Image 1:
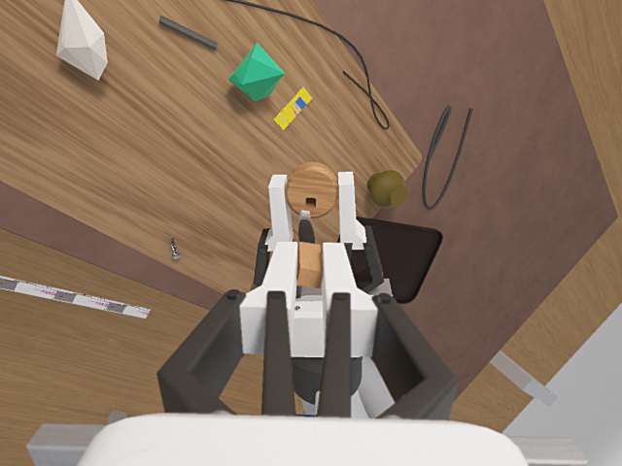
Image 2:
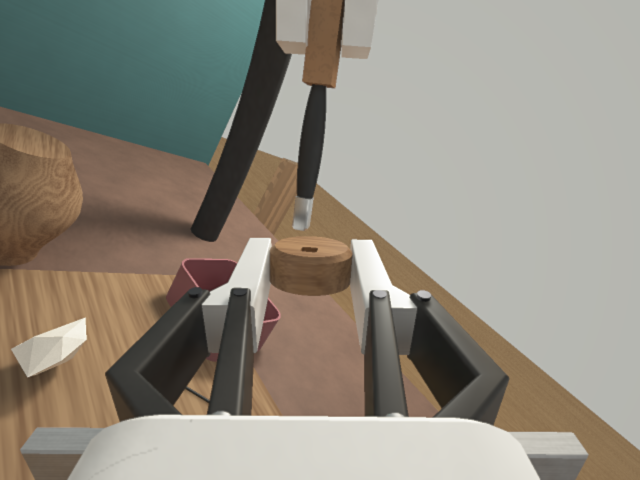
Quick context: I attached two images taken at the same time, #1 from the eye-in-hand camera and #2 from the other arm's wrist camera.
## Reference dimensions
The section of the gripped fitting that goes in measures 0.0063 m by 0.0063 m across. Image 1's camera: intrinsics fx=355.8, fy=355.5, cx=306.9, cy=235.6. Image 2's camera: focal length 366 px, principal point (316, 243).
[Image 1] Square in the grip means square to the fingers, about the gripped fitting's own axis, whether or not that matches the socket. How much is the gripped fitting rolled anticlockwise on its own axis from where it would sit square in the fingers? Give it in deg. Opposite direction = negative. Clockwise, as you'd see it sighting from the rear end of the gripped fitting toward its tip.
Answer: -9

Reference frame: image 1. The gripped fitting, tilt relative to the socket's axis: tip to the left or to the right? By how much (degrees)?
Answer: 5° left

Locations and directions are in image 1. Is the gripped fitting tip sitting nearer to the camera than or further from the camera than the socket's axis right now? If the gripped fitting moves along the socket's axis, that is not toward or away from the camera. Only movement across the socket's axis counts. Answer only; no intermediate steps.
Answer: Further

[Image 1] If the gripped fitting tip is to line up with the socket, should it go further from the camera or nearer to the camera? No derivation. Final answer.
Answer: Nearer

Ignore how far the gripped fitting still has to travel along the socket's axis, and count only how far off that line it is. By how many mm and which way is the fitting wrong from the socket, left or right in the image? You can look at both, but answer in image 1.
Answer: 2.9 mm left

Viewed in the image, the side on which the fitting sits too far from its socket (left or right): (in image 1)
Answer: Left
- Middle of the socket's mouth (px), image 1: (310, 202)
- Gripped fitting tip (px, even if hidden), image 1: (304, 214)
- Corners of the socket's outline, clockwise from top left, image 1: (305, 197), (316, 198), (315, 208), (305, 207)
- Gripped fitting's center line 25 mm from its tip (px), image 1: (305, 229)
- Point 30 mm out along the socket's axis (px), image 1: (308, 218)
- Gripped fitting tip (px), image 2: (300, 228)
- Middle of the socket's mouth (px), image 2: (309, 249)
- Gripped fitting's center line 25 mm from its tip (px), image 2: (308, 167)
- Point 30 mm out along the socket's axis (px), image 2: (312, 179)
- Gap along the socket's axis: 0.0101 m
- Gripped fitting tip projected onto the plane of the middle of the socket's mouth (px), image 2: (299, 252)
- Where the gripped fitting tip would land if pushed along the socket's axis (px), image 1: (305, 209)
